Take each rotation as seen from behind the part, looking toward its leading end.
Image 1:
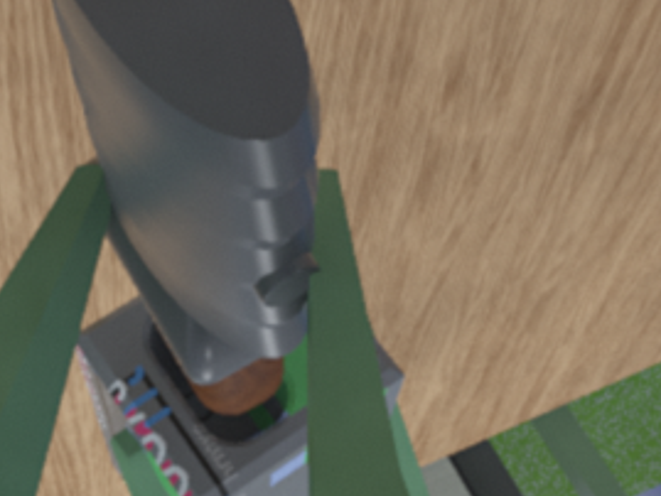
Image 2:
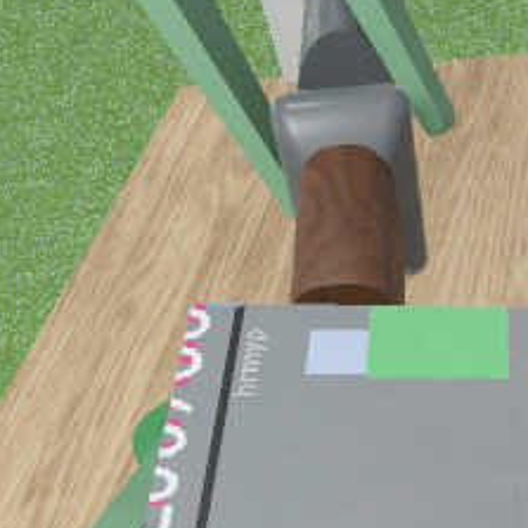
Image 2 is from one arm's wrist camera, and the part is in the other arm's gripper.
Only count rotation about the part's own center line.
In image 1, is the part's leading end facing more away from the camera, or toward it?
away
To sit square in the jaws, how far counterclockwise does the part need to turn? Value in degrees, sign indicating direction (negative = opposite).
-32.0
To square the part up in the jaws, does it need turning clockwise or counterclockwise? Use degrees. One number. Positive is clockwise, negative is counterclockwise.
32.0
